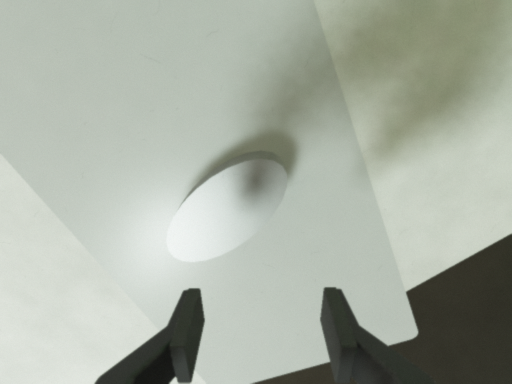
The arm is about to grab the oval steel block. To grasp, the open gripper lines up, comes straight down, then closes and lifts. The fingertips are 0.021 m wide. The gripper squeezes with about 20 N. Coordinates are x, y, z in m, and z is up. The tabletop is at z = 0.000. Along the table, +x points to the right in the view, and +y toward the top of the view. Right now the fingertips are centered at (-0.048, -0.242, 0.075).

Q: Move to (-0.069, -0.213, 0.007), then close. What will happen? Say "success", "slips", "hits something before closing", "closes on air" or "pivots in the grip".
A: hits something before closing

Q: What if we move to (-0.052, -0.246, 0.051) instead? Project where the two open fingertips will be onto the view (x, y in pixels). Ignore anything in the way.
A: (204, 277) and (305, 276)

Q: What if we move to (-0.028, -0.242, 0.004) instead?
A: (247, 230) and (328, 229)

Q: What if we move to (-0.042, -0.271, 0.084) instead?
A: (216, 357) and (331, 357)

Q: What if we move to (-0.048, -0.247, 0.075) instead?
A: (203, 311) and (320, 311)

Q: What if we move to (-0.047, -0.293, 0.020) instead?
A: (223, 295) and (302, 295)

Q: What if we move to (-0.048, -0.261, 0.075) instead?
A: (205, 329) and (317, 329)

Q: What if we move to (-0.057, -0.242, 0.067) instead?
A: (191, 293) and (303, 292)

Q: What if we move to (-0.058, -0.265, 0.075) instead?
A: (190, 334) and (300, 334)
